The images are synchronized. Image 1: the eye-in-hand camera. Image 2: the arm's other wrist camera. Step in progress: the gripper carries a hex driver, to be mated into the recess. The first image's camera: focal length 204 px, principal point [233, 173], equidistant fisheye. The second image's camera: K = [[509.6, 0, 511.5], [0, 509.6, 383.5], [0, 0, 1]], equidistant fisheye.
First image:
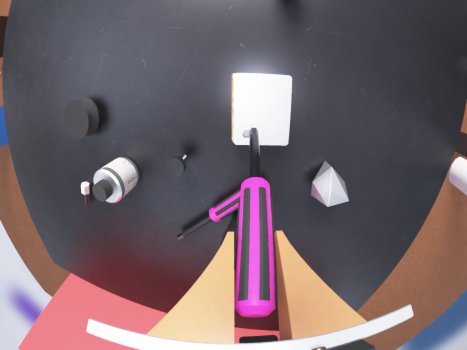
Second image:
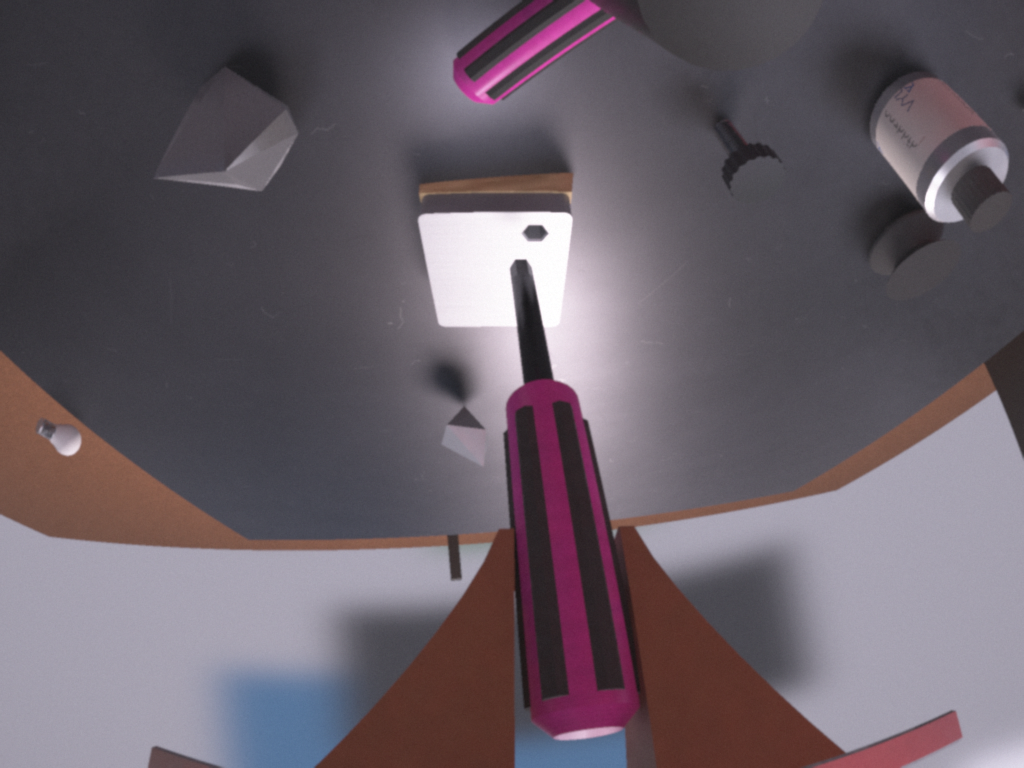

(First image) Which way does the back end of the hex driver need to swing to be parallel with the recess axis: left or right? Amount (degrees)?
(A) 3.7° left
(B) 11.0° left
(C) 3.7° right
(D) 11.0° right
C
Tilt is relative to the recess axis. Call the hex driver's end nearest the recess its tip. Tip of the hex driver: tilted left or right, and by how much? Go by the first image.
Right by 3.7°
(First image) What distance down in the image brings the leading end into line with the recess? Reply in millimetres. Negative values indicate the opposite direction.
6
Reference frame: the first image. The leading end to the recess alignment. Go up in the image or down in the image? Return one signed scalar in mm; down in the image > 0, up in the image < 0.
6
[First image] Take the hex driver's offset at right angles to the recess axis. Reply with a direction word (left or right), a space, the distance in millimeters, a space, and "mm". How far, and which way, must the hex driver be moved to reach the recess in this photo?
left 5 mm
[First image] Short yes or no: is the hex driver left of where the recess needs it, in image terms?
No
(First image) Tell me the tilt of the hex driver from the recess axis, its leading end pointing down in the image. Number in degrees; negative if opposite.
-19.0
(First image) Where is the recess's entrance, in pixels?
[247, 134]
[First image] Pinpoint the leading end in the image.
[253, 130]
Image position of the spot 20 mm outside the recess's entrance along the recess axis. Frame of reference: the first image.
[248, 140]
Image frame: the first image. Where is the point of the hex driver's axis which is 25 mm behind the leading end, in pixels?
[254, 148]
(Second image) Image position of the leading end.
[520, 266]
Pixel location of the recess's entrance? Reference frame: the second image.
[535, 233]
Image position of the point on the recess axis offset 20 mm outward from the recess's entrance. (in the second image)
[536, 280]
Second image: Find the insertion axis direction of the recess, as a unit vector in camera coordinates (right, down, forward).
[0.00, -0.88, 0.48]
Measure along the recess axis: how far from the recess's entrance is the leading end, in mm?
9 mm
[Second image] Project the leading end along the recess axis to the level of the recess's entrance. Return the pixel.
[520, 245]
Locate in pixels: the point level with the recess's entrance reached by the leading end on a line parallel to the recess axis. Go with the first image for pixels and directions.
[252, 128]
